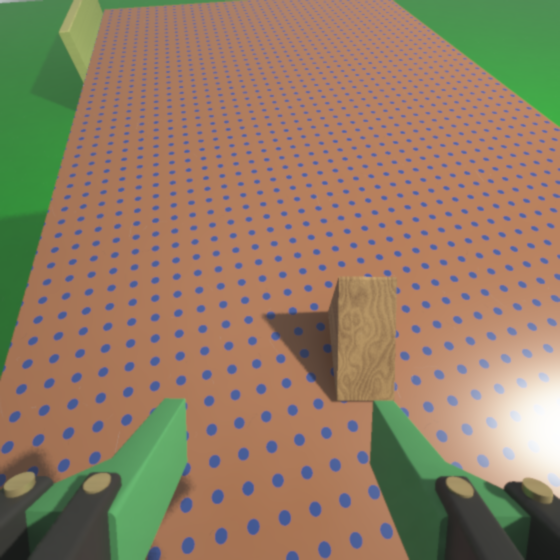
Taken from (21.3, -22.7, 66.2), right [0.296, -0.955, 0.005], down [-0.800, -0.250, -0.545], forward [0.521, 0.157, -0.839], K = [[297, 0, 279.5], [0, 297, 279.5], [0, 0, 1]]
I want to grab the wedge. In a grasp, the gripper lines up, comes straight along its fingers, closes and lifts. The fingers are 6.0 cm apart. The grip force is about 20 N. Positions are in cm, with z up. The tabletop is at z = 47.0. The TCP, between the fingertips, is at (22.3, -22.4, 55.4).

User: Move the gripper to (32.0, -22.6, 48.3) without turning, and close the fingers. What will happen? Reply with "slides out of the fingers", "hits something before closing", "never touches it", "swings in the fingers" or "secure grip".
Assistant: hits something before closing

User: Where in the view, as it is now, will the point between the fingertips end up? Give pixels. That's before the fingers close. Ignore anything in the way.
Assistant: (323, 295)
